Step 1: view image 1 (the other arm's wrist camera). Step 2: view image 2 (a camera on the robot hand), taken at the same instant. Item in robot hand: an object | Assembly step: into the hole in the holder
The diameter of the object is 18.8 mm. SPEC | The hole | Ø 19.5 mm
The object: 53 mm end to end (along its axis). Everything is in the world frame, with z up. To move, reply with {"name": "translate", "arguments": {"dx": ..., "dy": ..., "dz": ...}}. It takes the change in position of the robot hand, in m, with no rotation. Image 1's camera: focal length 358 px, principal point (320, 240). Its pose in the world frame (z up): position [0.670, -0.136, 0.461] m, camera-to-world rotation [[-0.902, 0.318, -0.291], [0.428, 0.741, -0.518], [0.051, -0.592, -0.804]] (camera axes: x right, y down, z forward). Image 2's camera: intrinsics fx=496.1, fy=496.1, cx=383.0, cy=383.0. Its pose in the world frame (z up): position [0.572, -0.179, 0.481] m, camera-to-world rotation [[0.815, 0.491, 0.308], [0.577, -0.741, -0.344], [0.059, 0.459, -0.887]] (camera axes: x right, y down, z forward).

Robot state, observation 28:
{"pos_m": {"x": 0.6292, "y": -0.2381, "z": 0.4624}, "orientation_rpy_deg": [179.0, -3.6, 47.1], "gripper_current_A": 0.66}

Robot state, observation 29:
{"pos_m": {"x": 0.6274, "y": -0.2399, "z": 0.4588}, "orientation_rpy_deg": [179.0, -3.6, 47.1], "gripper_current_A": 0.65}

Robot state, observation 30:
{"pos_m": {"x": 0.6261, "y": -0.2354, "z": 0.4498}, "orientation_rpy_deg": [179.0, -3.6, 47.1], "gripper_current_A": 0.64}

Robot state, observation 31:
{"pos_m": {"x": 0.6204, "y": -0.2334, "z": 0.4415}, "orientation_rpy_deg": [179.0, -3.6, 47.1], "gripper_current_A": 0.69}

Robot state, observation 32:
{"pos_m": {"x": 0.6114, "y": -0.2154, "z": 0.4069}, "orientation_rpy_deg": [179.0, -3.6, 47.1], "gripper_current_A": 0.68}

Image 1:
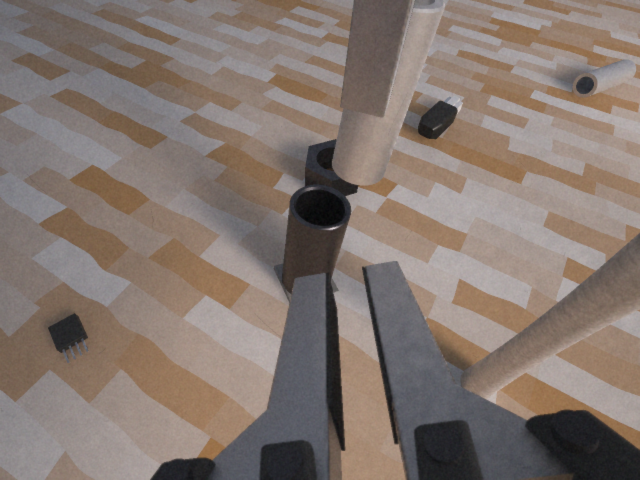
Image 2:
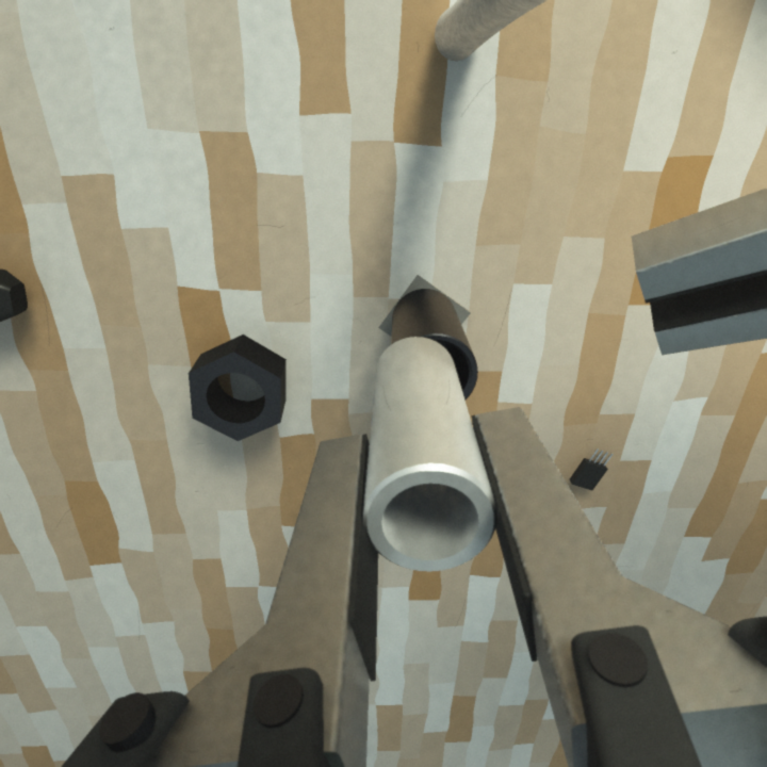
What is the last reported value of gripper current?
0.68 A
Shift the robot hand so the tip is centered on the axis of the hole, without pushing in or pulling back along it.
{"name": "translate", "arguments": {"dx": 0.0101, "dy": -0.0034, "dz": 0.0010}}
